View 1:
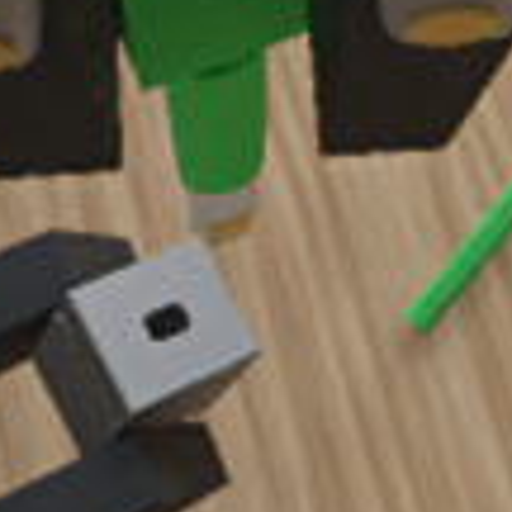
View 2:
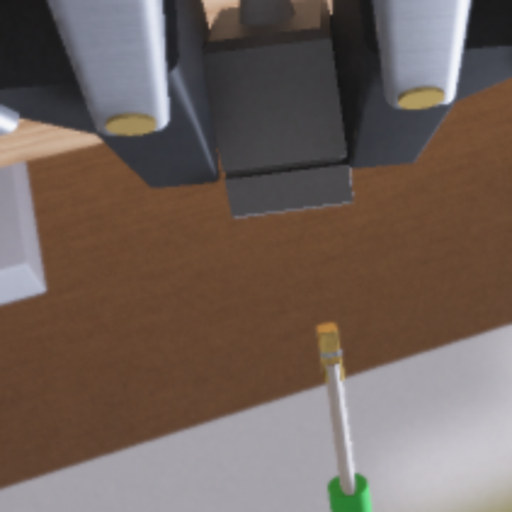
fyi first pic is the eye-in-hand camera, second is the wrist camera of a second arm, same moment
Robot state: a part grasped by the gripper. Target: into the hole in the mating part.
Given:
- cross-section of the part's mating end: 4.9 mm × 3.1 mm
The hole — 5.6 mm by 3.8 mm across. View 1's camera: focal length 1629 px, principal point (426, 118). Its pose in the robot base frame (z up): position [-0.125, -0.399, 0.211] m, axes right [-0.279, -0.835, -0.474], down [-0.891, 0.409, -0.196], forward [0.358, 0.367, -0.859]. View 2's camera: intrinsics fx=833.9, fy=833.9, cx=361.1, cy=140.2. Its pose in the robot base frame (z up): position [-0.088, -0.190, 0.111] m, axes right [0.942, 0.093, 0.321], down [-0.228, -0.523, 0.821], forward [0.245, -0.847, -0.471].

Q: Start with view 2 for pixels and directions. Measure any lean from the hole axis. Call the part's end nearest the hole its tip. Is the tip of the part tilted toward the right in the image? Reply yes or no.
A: yes

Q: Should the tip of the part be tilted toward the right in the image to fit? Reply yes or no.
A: no
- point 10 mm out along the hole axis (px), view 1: (191, 291)
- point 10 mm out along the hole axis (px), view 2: (304, 242)
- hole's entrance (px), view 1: (167, 322)

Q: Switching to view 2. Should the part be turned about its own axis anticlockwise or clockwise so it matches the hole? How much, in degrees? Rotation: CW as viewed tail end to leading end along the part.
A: Unclear from this view: somewhere between 3° clockwise and 25° anticlockwise. I'd look again from closer, or from another side.
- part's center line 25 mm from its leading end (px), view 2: (347, 484)
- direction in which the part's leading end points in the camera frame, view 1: [-0.10, 0.31, 0.95]
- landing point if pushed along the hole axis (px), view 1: (162, 313)
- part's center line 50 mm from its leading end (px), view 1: (215, 65)
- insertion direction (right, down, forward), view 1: [-0.39, 0.45, 0.80]
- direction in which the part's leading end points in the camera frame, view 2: [-0.13, -0.99, -0.06]
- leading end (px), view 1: (226, 228)
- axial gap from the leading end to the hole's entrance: 25.4 mm
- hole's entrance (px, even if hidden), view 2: (294, 181)
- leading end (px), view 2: (326, 327)

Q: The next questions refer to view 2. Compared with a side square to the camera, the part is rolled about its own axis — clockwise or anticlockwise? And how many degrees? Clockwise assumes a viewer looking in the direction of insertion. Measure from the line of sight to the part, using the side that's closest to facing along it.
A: Hard to tell from this view: somewhere between 17° clockwise and 19° anticlockwise. I'd look again from closer, or from another side.

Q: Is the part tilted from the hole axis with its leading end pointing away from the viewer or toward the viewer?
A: away
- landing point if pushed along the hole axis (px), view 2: (302, 180)

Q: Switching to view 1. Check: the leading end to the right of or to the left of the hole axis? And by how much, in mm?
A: left, 0.7 mm

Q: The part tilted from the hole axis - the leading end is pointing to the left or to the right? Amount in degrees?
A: right, 17°

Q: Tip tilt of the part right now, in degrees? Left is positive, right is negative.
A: -17°
